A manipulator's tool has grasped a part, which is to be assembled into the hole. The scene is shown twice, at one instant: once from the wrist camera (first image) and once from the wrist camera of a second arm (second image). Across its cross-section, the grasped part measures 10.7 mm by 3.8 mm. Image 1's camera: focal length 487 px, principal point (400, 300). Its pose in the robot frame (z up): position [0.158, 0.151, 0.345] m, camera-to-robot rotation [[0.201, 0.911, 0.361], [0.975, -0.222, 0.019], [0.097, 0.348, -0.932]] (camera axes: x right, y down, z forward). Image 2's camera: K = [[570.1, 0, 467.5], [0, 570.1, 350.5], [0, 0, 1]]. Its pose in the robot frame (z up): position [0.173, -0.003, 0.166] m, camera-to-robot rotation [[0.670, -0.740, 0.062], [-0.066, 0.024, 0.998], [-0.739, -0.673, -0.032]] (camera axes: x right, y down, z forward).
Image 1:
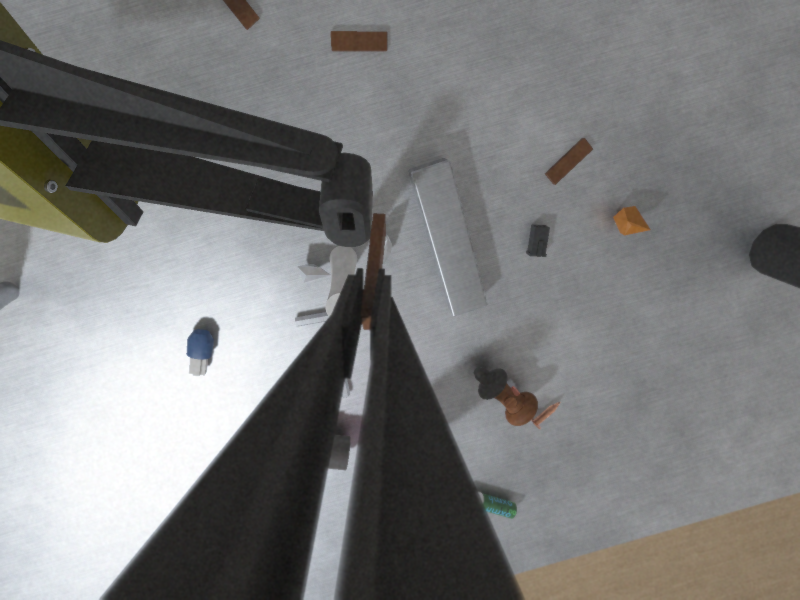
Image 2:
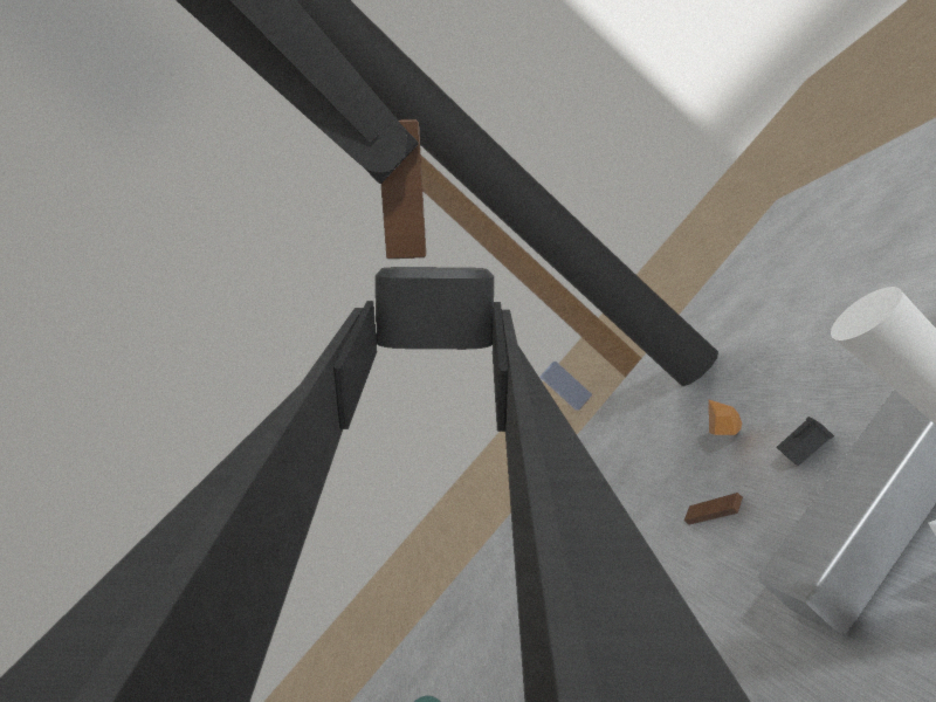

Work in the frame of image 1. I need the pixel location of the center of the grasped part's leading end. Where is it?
(380, 222)

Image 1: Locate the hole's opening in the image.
(347, 222)

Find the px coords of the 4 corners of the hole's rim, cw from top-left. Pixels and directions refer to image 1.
(337, 213), (352, 213), (355, 231), (341, 231)

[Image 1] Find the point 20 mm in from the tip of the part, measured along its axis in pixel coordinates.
(373, 277)

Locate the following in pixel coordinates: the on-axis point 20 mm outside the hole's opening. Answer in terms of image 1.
(343, 278)

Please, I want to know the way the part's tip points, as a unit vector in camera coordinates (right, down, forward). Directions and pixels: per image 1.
[0.08, -0.91, 0.40]

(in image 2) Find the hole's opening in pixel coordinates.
(418, 268)

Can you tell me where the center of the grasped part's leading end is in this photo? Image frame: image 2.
(406, 258)

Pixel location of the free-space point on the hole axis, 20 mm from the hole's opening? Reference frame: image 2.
(417, 187)

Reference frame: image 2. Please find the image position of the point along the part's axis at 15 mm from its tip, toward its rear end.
(402, 201)

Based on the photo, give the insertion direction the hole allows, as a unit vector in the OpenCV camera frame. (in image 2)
[-0.01, 0.98, 0.21]

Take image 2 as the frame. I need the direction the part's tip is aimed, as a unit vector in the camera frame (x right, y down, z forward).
[0.04, 0.96, 0.27]

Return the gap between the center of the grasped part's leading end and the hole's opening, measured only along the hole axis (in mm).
2 mm

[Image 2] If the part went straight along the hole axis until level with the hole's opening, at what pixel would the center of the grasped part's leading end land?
(406, 265)

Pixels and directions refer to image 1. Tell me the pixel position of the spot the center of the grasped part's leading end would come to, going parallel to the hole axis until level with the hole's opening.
(380, 216)

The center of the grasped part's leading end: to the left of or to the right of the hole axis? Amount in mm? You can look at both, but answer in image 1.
Right, 11 mm

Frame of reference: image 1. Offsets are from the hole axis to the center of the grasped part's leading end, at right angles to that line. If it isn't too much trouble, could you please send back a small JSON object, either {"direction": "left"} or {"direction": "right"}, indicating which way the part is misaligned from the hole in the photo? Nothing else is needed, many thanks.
{"direction": "right"}

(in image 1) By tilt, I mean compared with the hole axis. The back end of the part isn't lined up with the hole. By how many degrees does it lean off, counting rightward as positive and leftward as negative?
-4°

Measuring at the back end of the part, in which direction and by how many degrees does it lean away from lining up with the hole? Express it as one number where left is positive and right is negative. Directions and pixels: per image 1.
+4°

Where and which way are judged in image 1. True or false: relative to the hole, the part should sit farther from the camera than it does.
True

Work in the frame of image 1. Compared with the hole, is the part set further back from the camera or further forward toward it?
Further forward

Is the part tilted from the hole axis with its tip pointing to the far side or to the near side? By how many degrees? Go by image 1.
Far side, 2°

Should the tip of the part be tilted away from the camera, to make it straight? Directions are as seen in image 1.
No

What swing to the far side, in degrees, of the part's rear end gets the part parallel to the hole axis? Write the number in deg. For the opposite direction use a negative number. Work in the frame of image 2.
4

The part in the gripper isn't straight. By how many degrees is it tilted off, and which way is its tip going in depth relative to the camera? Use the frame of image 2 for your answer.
4°, tip away from the camera
